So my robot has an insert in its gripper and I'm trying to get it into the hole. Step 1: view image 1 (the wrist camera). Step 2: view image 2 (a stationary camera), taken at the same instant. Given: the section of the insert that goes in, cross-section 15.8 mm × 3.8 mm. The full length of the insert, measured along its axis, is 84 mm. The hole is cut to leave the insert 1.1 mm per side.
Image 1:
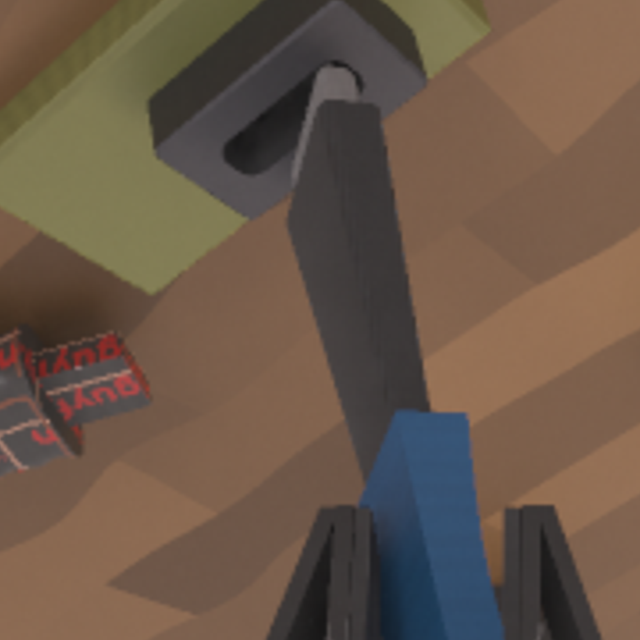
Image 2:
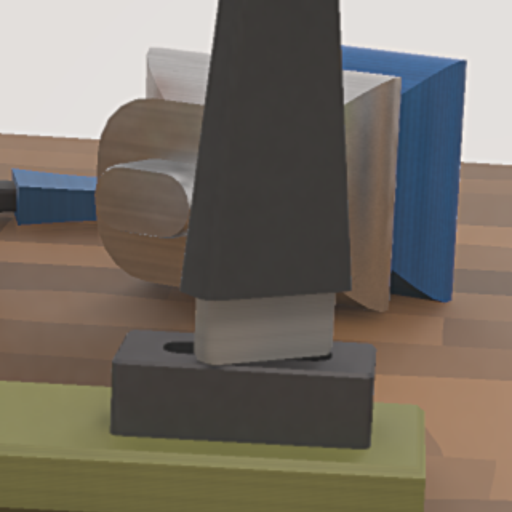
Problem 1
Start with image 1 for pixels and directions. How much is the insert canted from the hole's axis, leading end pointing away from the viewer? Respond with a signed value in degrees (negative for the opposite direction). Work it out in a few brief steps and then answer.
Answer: If it were straight, the insert would be seen about 42° from end-on
It's seen about 42° from end-on
Its rear end leans 42 - 42 = 0°
=> 0

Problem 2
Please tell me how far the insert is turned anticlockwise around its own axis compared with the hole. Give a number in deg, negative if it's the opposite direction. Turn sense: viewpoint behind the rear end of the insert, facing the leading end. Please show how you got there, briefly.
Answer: Across its leading end, its midline runs from (304, 121) to (337, 125)
Matched to the hole, that would run from (309, 114) to (332, 132)
So it's rolled about 35° anticlockwise
=> 35

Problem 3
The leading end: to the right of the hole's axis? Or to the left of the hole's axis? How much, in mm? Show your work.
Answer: Leading end at (321, 123), hole at (292, 120)
Gap along the axis ≈ 0.2 mm
Pushed straight in, it lands at (320, 122)
Its miss has a component of 27.5 px to the right
Scale that way ≈ 9.3 px/mm
Offset = 27.5 / 9.3 = 3.0 mm
=> 3.0 mm right

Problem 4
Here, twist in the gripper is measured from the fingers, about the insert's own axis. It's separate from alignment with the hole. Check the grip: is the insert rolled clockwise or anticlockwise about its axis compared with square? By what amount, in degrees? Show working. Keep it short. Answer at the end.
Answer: Across its leading end, its midline runs from (304, 121) to (337, 125)
Square in the fingers, that would run from (304, 126) to (337, 121)
So it's rolled about 19° clockwise
=> 19 deg clockwise

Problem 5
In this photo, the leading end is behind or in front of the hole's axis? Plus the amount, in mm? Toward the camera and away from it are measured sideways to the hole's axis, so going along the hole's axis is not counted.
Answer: 1.1 mm behind

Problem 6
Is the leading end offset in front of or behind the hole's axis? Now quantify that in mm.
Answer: 1.1 mm behind

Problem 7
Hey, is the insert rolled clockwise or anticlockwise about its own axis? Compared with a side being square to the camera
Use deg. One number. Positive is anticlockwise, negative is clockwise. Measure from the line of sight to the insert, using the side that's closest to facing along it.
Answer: -23
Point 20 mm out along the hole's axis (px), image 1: (322, 256)
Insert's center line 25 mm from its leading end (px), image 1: (361, 296)
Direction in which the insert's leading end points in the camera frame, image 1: [-0.23, -0.85, 0.48]
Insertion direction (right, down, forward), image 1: [-0.23, -0.85, 0.48]
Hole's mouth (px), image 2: (248, 351)
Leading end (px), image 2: (264, 356)
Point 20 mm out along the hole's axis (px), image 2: (255, 165)
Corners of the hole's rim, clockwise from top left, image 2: (166, 340), (333, 349), (331, 362), (160, 352)
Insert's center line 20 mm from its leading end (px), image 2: (272, 168)
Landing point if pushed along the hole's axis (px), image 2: (263, 357)

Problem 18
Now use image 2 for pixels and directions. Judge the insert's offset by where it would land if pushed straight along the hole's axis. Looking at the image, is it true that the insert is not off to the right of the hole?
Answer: No
